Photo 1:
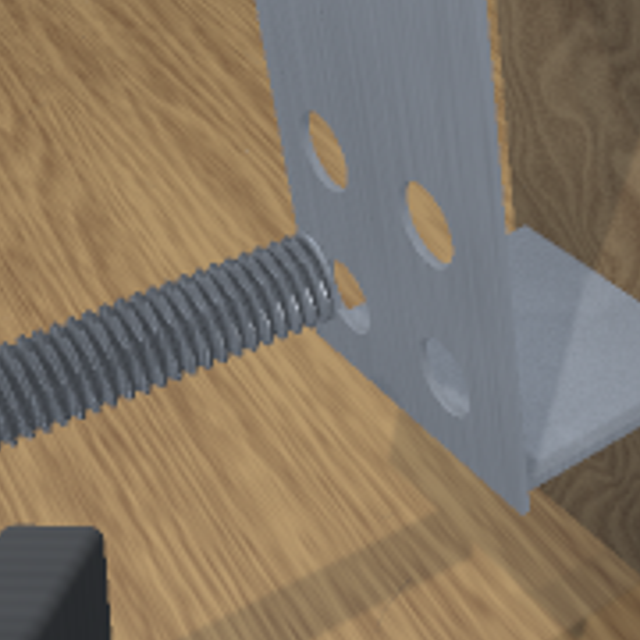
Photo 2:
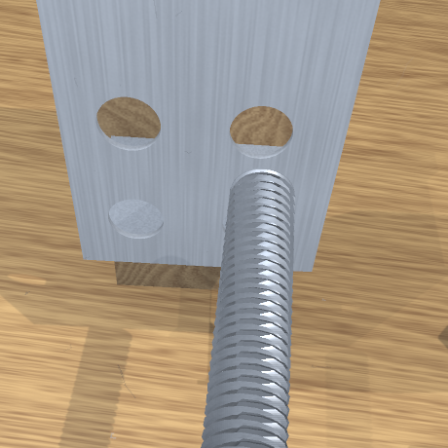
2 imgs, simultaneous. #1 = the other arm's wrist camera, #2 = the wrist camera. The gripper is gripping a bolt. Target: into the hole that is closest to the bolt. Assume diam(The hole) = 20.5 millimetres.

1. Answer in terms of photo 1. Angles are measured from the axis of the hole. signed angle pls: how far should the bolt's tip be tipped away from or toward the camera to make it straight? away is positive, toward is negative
+2°
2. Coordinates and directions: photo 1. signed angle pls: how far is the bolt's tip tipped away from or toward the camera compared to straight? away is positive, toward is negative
-2°
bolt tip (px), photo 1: (318, 274)
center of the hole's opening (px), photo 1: (425, 225)
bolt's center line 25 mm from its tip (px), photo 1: (206, 317)
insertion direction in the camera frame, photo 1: [0.80, -0.40, 0.45]
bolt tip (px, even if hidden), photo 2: (262, 192)
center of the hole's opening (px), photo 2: (261, 133)
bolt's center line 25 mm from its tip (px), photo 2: (258, 253)
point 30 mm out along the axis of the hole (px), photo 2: (262, 199)
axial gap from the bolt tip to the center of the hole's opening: 27 mm
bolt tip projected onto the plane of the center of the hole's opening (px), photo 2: (261, 133)
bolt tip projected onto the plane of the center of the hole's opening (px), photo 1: (425, 225)
